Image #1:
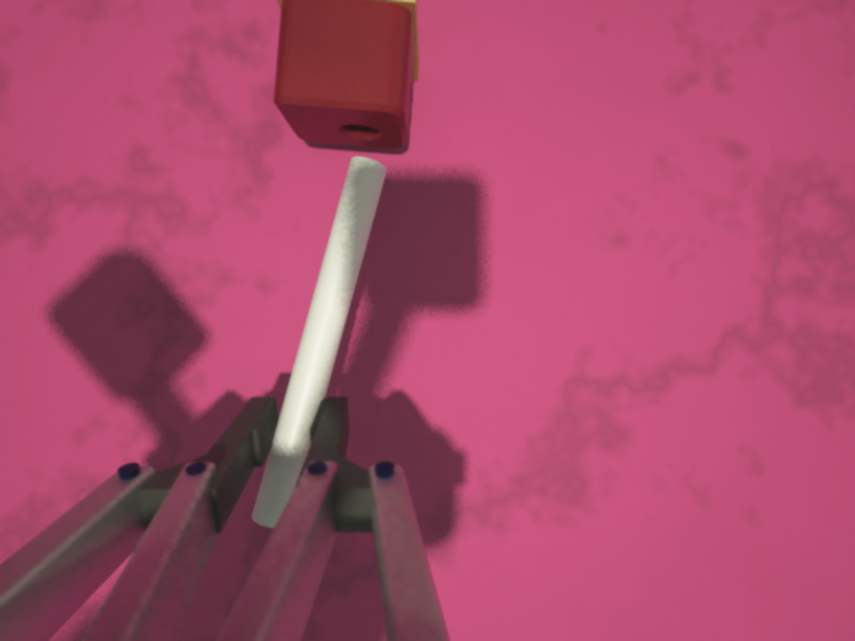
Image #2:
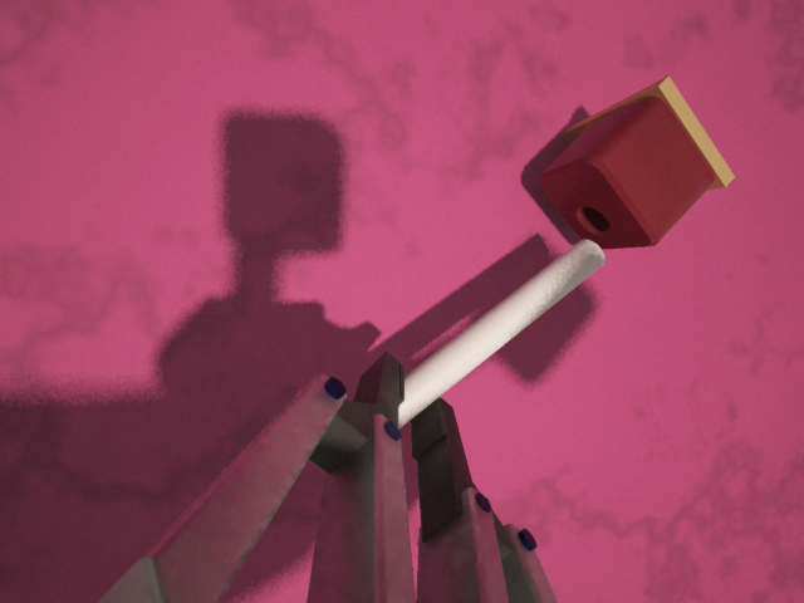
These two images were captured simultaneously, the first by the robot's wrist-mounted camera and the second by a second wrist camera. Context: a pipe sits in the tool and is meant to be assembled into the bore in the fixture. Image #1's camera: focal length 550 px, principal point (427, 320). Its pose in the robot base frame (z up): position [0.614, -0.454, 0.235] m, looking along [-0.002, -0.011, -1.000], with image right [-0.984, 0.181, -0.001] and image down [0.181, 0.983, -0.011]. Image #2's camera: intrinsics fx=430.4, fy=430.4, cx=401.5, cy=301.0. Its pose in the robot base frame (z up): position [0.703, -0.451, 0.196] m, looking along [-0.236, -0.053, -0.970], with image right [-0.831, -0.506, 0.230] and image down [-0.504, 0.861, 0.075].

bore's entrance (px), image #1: (360, 132)
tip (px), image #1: (369, 164)
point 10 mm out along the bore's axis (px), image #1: (357, 163)
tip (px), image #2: (591, 253)
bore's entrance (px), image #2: (592, 221)
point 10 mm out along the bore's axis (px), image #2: (574, 240)
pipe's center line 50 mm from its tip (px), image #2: (481, 339)
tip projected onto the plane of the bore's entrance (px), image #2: (614, 229)
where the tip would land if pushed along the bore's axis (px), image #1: (372, 125)
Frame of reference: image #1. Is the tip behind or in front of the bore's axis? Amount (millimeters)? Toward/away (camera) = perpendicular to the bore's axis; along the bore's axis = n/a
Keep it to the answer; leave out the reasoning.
in front, 7.6 mm
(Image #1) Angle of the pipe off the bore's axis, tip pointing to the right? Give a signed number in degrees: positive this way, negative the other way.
10
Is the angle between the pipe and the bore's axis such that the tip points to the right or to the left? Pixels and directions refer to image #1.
right
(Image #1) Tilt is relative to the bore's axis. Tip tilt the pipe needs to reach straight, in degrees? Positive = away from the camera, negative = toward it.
-3°
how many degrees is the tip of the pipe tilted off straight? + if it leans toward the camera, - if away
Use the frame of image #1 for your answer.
-3°
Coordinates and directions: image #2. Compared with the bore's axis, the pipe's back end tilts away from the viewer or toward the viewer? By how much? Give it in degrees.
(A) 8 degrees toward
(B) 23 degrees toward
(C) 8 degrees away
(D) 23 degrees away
A
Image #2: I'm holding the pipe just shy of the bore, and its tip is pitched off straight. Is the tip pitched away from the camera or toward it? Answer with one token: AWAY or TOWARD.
AWAY
